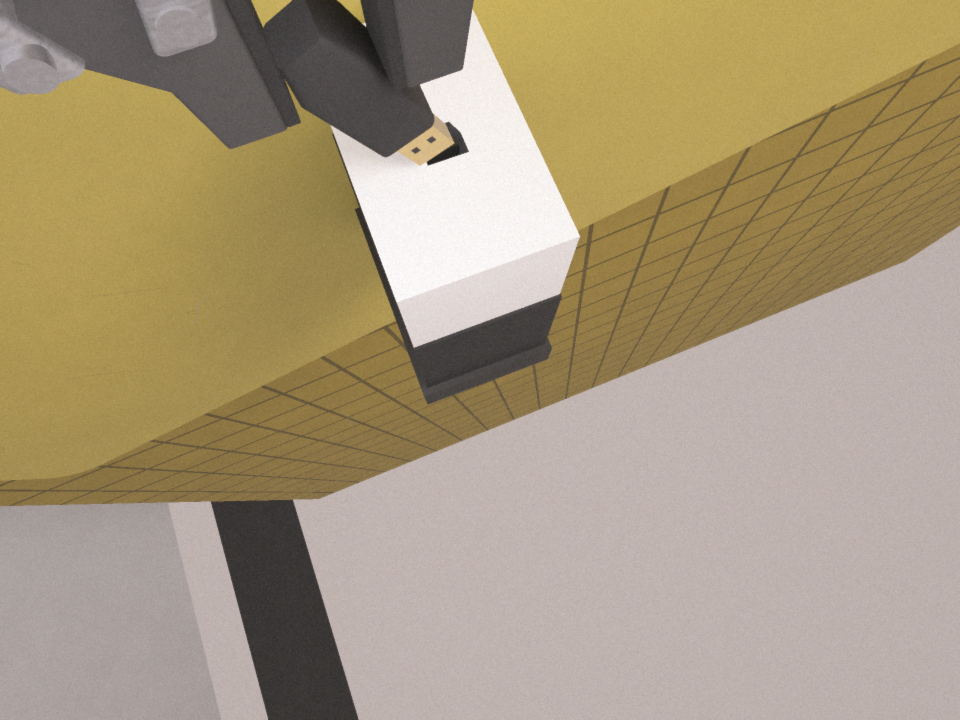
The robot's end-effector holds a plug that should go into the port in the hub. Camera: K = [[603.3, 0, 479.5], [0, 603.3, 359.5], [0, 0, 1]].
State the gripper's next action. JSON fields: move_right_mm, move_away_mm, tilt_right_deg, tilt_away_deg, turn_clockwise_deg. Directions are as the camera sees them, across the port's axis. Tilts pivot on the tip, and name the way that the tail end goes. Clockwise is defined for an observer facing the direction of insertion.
{"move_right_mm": 2.1, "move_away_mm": 0.4, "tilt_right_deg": 24, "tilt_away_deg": 12, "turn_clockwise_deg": 1}
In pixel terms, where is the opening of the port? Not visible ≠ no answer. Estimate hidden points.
(441, 142)
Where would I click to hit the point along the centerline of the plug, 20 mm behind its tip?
(373, 95)
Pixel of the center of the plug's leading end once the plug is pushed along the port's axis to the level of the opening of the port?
(431, 145)
